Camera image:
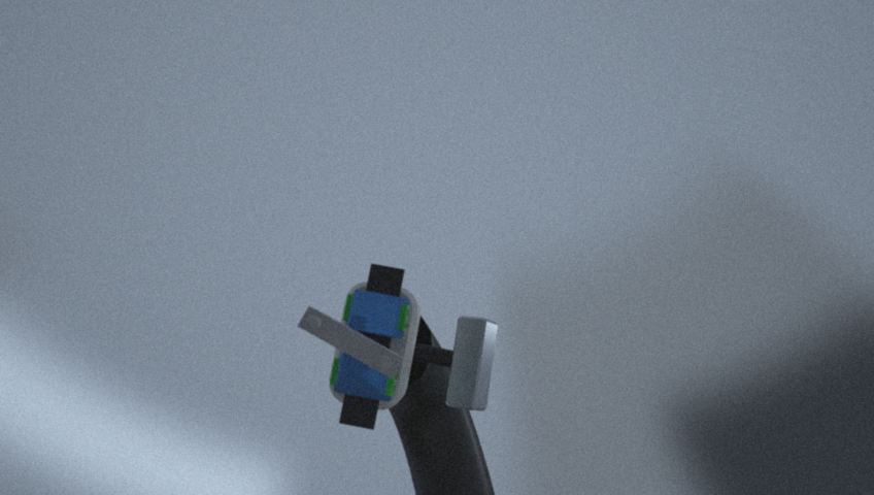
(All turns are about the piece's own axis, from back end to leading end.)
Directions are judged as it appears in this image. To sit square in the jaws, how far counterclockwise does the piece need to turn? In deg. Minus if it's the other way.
18
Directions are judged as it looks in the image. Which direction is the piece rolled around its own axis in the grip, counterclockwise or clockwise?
clockwise
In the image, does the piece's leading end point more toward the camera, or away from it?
toward
